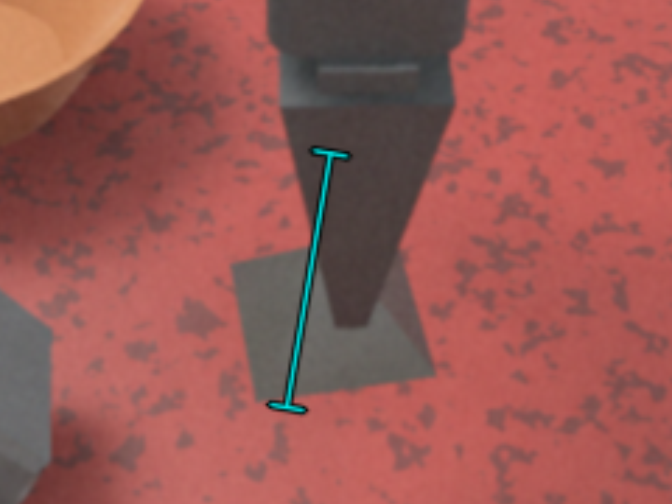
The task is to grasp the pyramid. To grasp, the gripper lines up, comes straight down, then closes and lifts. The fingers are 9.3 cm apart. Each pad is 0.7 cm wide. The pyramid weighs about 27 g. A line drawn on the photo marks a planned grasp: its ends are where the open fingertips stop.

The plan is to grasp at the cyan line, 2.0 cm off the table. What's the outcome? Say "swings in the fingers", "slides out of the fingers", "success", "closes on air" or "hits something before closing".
slides out of the fingers
